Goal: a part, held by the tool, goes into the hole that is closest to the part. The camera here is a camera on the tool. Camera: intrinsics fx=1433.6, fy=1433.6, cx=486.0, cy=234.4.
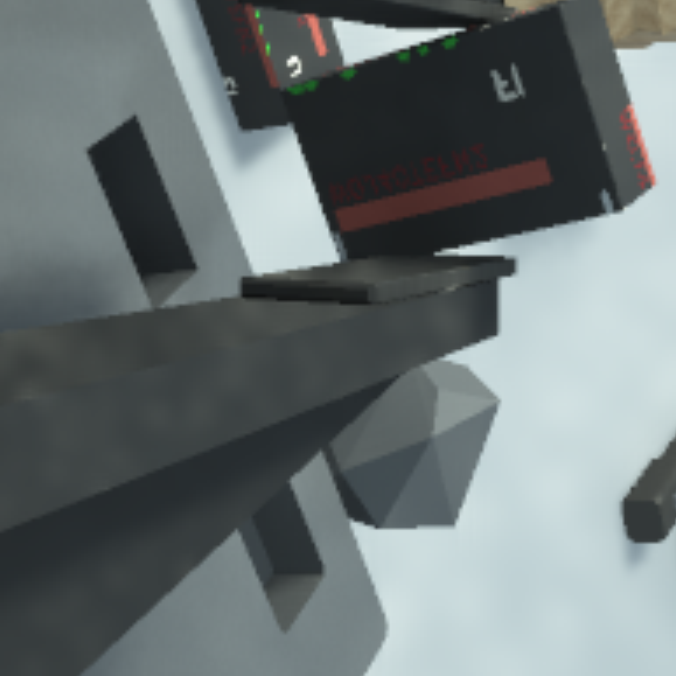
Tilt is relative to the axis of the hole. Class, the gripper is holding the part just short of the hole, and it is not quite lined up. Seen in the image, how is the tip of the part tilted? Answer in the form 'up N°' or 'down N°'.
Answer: down 6°
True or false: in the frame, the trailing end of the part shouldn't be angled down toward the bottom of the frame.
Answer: False
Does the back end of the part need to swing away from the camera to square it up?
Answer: Yes
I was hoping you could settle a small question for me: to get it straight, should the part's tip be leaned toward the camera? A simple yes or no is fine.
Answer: Yes
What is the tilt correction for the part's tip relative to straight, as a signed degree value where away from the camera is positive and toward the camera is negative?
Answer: -4°
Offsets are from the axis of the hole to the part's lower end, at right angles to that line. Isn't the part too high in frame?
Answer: Yes
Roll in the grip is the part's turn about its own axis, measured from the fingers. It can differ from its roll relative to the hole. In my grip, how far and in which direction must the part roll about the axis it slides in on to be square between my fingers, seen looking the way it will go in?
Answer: 15° clockwise
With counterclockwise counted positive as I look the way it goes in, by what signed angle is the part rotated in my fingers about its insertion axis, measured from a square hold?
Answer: 15°
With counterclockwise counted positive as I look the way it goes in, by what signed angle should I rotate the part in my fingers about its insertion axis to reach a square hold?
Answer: -15°
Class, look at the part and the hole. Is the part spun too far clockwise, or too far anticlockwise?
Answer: clockwise
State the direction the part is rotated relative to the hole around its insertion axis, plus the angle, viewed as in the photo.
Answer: clockwise, 10°
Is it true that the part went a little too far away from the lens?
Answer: No
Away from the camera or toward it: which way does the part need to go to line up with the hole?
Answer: away
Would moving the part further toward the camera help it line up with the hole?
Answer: No
